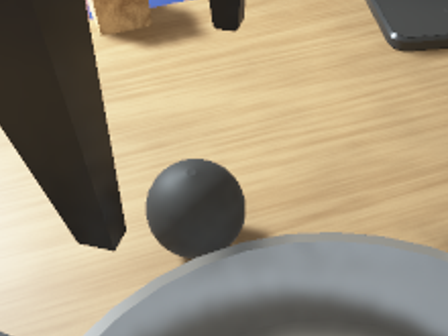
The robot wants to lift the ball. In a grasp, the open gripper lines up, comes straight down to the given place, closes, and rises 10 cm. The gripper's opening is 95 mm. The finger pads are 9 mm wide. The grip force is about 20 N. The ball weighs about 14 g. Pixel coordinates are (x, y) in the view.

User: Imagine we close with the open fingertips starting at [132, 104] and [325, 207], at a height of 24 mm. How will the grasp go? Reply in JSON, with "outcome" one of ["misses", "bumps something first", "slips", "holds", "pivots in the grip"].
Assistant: {"outcome": "misses"}
